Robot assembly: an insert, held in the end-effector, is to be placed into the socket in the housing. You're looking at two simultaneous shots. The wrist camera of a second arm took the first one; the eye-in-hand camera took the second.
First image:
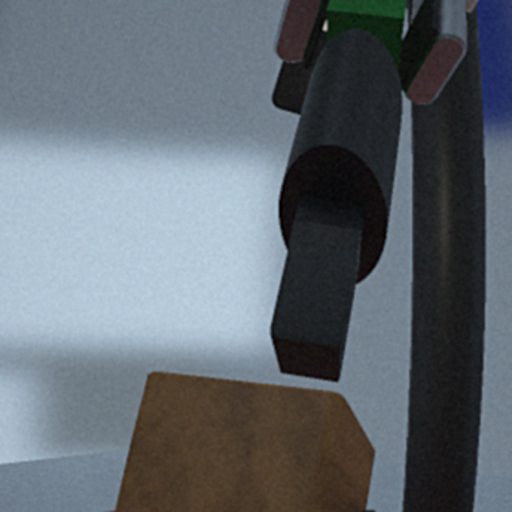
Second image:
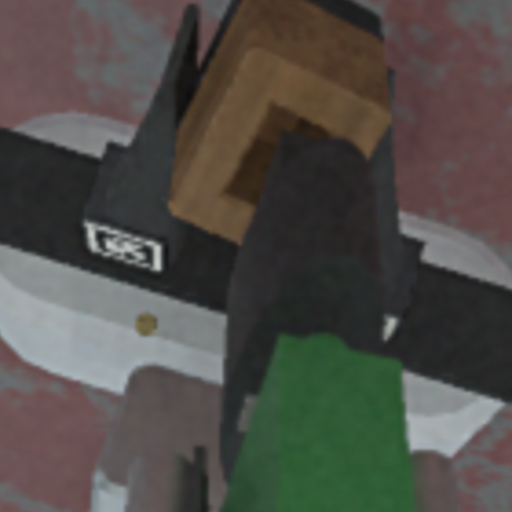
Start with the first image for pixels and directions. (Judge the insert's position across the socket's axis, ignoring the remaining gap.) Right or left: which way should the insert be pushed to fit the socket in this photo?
It should be pushed to the left.

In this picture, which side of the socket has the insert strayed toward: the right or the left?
It has strayed toward the right.

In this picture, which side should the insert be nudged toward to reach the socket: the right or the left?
It should be nudged toward the left.

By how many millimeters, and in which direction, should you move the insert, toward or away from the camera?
3 mm toward the camera

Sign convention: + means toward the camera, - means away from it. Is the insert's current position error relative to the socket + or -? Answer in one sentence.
The error is -.
